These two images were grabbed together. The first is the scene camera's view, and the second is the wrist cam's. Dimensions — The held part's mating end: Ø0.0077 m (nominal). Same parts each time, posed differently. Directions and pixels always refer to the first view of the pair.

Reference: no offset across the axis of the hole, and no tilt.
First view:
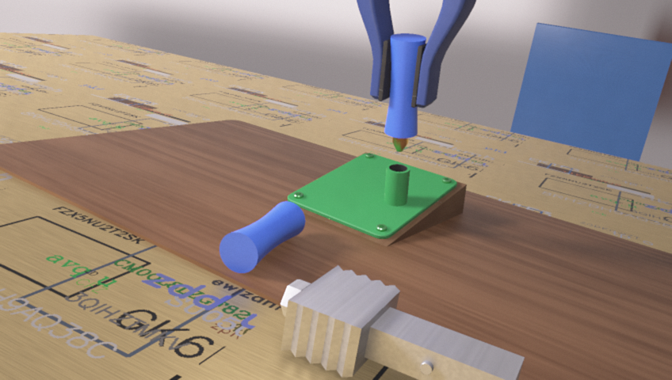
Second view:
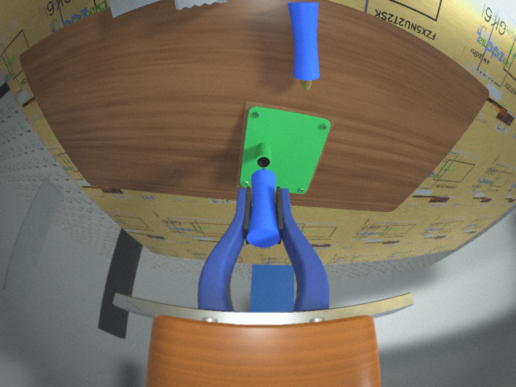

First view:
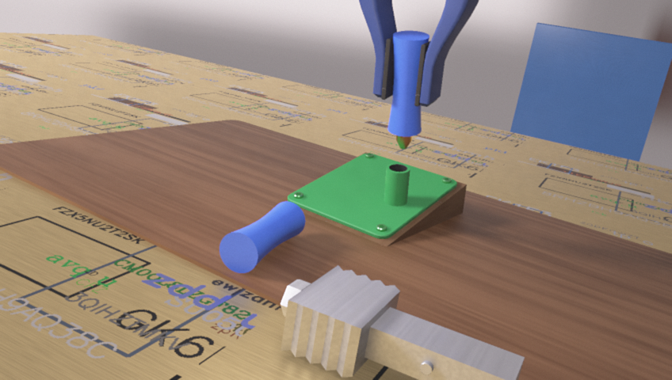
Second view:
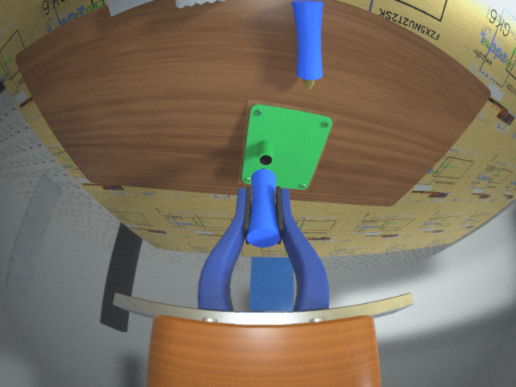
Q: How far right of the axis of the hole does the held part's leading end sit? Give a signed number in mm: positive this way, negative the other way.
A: +1.6

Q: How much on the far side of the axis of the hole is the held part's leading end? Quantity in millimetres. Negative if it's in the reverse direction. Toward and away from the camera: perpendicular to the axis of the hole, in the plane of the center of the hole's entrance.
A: -0.4

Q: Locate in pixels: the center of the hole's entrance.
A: [398, 167]

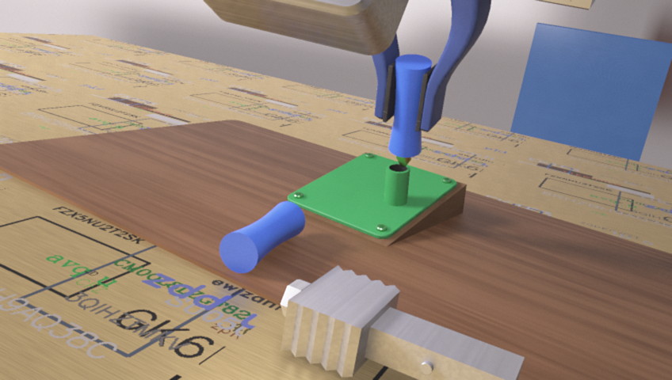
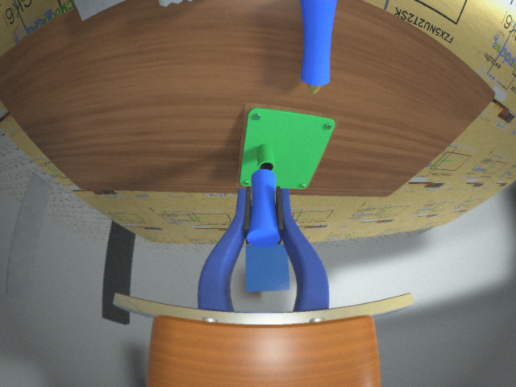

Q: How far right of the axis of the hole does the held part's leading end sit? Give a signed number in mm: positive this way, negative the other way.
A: +2.3

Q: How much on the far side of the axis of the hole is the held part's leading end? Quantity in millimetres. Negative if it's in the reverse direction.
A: -0.1

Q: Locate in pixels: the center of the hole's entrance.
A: [398, 167]

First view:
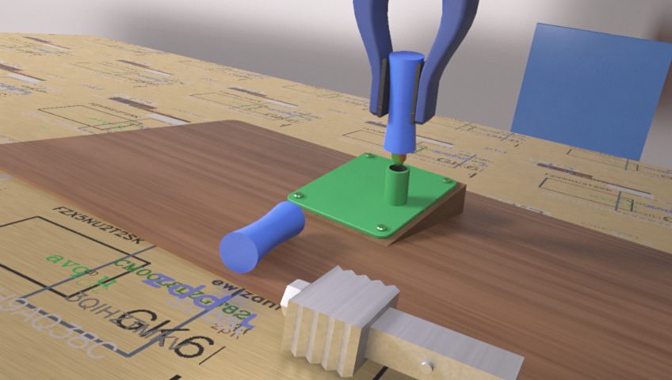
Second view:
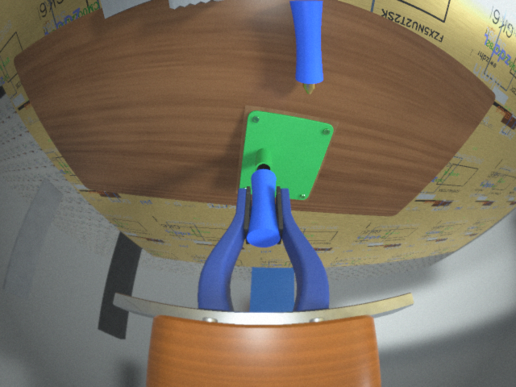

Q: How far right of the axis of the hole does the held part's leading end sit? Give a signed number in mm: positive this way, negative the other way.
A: 0.0

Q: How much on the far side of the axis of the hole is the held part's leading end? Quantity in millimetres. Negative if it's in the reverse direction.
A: -0.3

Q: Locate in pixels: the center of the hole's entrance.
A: [398, 167]

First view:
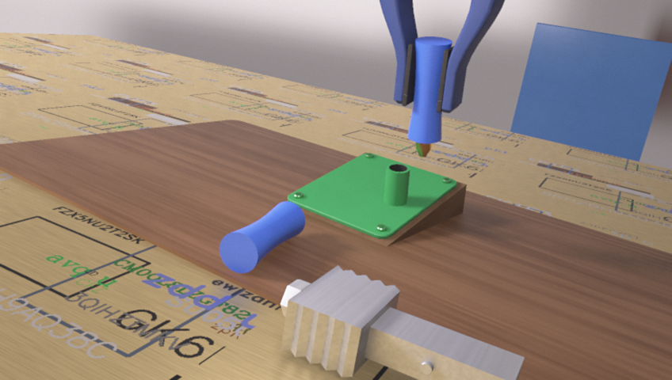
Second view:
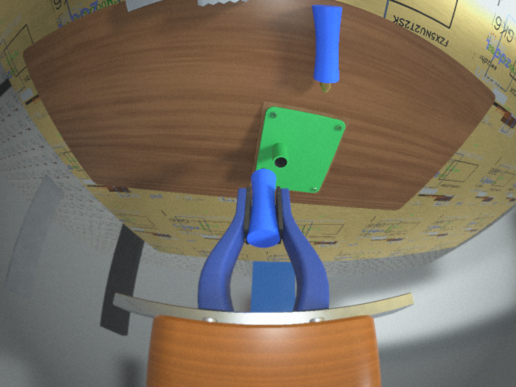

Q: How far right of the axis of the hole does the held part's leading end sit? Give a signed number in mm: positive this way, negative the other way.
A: +11.0

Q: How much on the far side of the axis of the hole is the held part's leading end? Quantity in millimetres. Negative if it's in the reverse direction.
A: -5.1

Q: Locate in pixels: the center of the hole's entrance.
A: [398, 167]

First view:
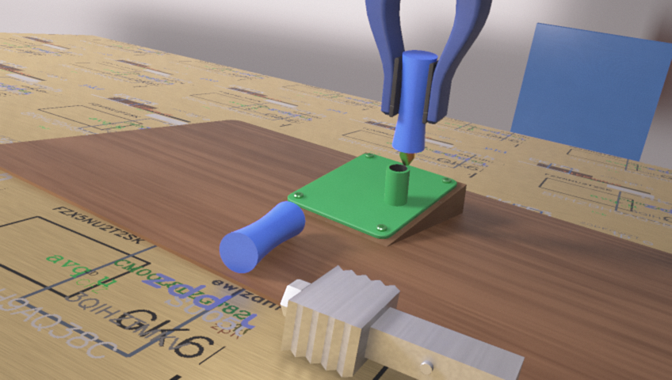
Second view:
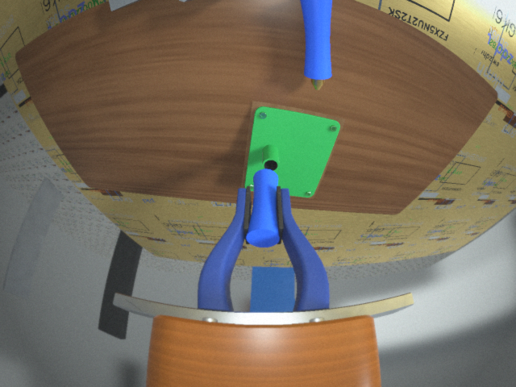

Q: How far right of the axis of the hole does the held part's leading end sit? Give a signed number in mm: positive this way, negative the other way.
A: +3.6

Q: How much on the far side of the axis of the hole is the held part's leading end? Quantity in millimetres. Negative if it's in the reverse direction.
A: +1.0

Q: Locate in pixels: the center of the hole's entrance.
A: [398, 167]
